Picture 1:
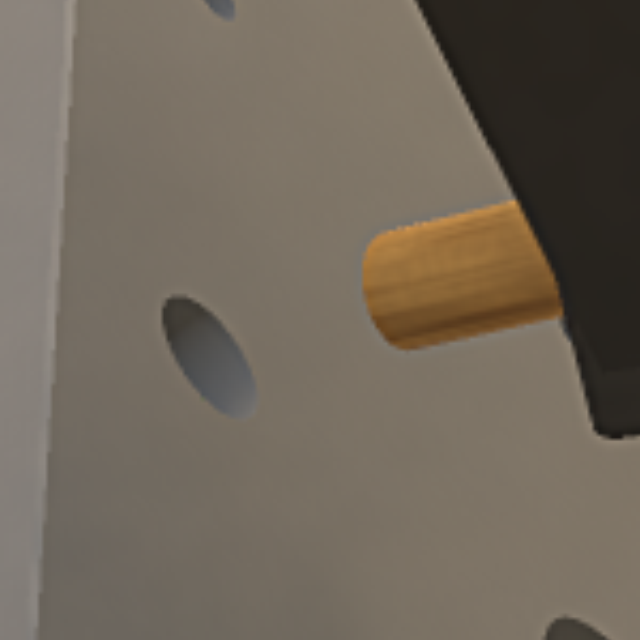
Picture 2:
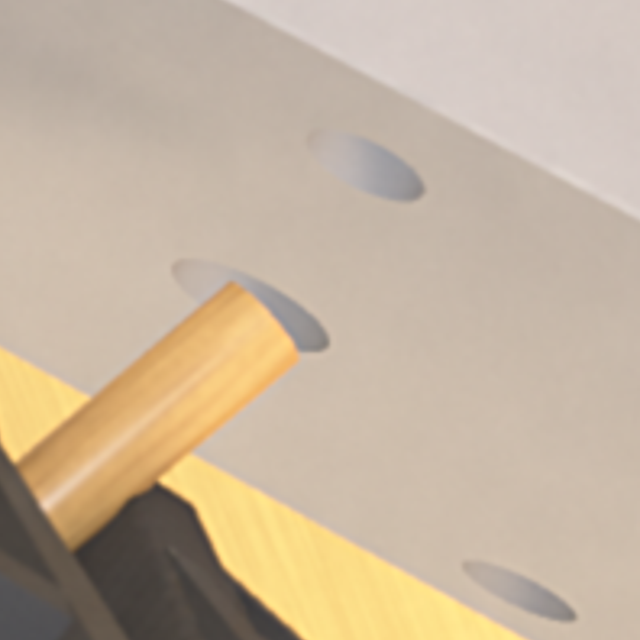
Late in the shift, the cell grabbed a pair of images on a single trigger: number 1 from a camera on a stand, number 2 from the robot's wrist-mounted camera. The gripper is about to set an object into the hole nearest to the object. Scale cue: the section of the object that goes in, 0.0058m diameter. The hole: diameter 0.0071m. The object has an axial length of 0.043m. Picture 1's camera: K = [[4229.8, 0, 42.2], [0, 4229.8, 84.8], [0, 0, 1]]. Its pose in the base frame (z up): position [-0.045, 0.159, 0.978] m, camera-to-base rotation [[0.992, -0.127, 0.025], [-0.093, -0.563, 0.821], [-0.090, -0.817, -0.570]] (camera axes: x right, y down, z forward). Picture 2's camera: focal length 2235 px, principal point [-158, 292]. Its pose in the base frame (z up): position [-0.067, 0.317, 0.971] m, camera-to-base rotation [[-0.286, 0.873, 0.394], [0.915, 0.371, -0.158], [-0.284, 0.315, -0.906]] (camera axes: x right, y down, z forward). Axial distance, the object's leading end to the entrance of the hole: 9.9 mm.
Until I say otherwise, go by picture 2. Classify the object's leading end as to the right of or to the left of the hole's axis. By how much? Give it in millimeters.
left, 0.8 mm
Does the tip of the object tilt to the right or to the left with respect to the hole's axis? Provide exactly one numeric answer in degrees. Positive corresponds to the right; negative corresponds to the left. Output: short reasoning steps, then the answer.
Tip at [263, 321]
10 mm back along its center line: [126, 437]
If it were straight, that would be at [180, 476]
The difference has a component of 66.5 px to the left
At about 18.47 px/mm, that's 66.5 / 18.47 = 3.6 mm
Its tail end leans asin(3.6 / 10) = 21° that way, so its tip points to the right
So: 21
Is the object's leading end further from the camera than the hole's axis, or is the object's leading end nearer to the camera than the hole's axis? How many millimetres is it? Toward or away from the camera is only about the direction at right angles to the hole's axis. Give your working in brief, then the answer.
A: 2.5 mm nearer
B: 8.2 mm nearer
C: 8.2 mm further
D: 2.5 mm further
Picture 2: tip at [263, 321], hole at [364, 165]
Picture 1: tip at [398, 291], hole at [210, 357]
Let g be the gap along the axis, d the offset away from picture 2's camera, and s the offset to the right in picture 2
s ≈ -0.8 mm
In picture 2 it looks 10.1 mm out along the axis: 0.93 g + 0.38 d = 10.1
In picture 1 it looks 2.5 mm across the axis (down is positive): 0.82 d - 0.57 s = 2.5
Solving: g = 9.8 mm, d = 2.5 mm
So: D
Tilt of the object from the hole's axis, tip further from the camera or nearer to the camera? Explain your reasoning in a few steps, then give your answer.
If it were straight, the object would be seen about 72° from end-on
It's seen about 79° from end-on
Its tail end leans 79 - 72 = 7° further from the camera, so its tip points nearer to the camera
So: nearer
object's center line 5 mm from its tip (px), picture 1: [483, 271]
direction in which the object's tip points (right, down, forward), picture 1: [-0.75, 0.22, 0.62]
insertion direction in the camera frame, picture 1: [-0.73, 0.54, 0.42]
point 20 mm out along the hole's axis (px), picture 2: [198, 475]
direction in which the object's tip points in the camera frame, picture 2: [0.77, -0.64, 0.05]
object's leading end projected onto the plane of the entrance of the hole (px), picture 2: [343, 173]
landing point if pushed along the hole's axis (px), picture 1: [243, 396]
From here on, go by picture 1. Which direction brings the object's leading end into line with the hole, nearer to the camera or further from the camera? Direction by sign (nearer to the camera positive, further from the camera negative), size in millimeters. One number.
0.7
